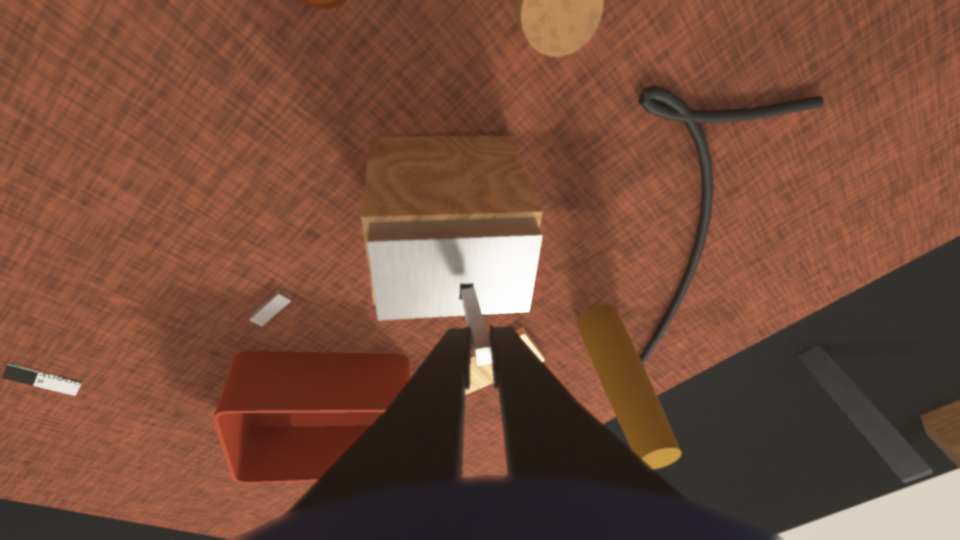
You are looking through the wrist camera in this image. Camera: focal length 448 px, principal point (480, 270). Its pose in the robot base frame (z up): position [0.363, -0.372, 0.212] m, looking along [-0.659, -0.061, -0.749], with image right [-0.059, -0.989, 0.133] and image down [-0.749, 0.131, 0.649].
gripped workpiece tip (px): (468, 296)
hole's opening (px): (466, 291)
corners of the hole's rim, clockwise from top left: (460, 284), (473, 283), (472, 299), (459, 299)
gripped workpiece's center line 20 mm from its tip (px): (478, 334)
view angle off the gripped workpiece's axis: 44°
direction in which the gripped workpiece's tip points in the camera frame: [-0.19, -0.62, 0.76]
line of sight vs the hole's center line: 44°
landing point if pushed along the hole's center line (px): (466, 285)
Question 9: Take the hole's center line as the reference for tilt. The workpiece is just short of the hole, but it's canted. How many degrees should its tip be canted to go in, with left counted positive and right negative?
-4°
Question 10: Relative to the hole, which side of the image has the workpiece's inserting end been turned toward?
Left
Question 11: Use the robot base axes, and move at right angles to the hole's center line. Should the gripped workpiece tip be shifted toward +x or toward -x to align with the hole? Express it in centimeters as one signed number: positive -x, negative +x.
0.3
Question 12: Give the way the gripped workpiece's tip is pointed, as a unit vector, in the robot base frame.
[-0.02, 0.06, -1.00]
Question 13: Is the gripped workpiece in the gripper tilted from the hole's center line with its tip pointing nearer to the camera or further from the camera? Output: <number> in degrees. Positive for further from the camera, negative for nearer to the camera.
1
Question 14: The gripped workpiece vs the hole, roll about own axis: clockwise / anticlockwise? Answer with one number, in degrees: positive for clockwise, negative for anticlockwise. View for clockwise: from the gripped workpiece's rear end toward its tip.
-4
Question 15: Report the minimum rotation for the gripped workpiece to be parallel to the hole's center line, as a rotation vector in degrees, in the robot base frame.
[-3, -1, 0]
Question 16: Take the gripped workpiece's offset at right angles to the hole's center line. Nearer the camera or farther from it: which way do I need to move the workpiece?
Farther from it.
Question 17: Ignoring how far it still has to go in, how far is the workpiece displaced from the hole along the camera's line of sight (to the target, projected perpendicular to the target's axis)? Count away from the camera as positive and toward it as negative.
-3 mm
